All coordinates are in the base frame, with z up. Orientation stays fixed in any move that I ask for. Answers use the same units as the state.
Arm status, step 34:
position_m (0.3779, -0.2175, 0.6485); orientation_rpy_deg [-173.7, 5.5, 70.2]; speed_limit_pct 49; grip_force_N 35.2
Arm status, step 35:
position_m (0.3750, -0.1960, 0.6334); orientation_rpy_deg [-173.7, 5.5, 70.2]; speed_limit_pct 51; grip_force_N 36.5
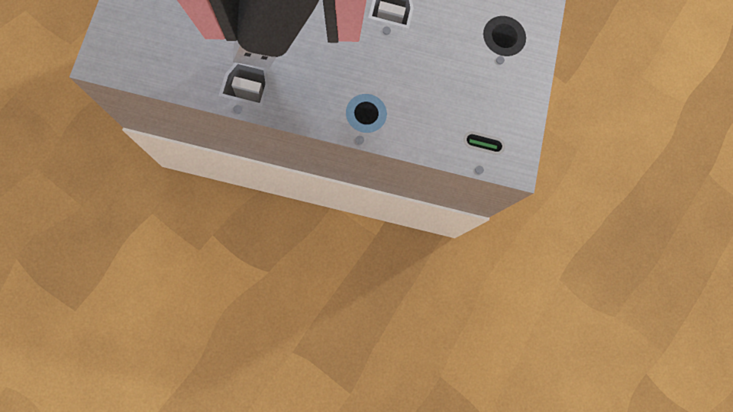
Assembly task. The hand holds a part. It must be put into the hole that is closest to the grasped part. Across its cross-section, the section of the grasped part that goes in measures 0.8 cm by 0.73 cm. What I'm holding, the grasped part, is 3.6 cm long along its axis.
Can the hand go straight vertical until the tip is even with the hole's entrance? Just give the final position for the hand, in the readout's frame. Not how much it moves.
(0.3750, -0.1960, 0.6274)
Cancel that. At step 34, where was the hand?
(0.3779, -0.2175, 0.6485)
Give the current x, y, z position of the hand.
(0.3750, -0.1960, 0.6334)
